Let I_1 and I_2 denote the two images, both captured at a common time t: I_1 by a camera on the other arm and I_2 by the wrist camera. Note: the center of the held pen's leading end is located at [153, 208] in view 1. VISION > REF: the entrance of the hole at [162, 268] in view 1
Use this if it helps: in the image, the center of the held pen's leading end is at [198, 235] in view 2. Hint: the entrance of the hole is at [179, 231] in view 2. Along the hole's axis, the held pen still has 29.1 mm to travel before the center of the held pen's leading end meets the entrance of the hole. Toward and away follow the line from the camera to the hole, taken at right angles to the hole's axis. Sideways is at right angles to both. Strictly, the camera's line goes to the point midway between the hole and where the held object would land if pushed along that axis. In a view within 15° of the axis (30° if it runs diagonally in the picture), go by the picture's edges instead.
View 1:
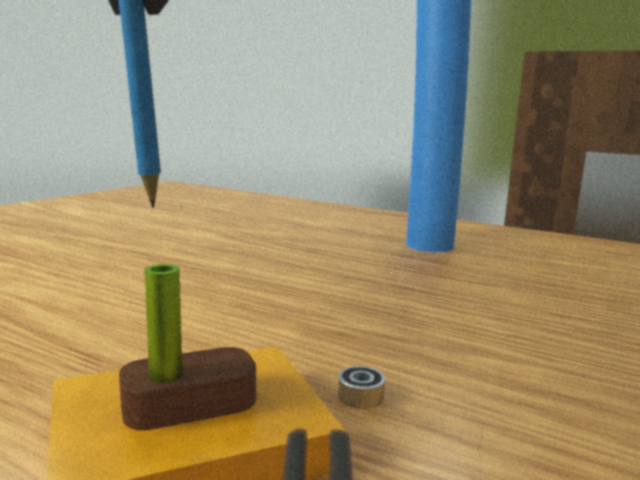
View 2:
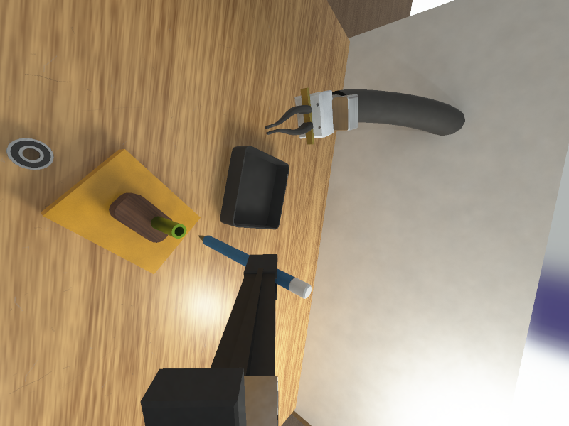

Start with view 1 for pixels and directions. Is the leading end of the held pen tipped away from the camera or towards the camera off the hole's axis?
towards

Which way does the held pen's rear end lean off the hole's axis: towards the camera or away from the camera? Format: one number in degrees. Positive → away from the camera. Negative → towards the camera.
2.4

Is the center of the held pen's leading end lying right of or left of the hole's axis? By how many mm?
2.8 mm left

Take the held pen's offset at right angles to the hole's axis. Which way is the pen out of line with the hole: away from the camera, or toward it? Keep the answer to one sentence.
It is out of line toward the camera.

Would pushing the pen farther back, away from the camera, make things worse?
No

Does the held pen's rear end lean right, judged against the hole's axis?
no

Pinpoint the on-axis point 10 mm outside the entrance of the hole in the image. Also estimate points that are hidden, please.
[161, 247]

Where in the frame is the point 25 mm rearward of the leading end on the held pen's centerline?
[147, 149]

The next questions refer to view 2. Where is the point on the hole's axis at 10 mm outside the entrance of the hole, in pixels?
[184, 233]

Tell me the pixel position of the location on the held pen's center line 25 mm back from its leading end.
[213, 243]

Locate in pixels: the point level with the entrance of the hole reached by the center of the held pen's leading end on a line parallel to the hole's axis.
[184, 230]

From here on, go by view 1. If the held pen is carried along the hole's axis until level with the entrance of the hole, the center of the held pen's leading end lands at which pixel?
[155, 272]

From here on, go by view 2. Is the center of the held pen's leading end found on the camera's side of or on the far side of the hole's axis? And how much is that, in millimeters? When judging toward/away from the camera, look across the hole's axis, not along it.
4.2 mm to the far side

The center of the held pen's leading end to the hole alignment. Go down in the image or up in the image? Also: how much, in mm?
3.1 mm down

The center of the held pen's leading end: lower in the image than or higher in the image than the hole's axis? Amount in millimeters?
3.1 mm higher
